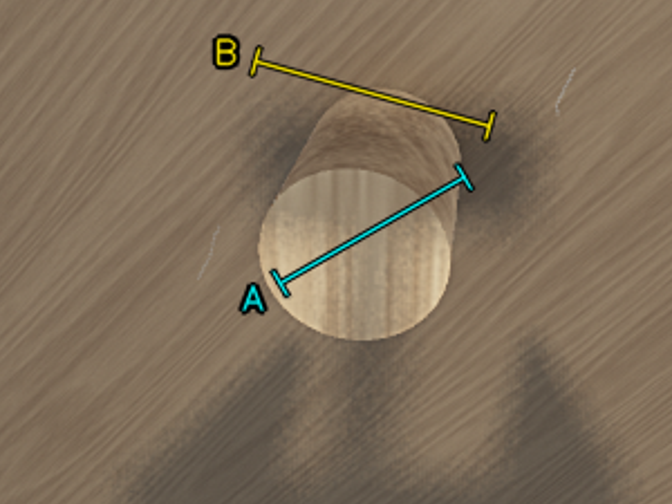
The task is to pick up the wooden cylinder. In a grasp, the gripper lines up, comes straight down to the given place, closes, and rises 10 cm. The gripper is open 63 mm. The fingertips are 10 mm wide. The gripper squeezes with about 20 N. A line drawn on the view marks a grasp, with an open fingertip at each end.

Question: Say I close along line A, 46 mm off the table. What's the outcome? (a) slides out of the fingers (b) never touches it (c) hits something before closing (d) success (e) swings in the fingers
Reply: d
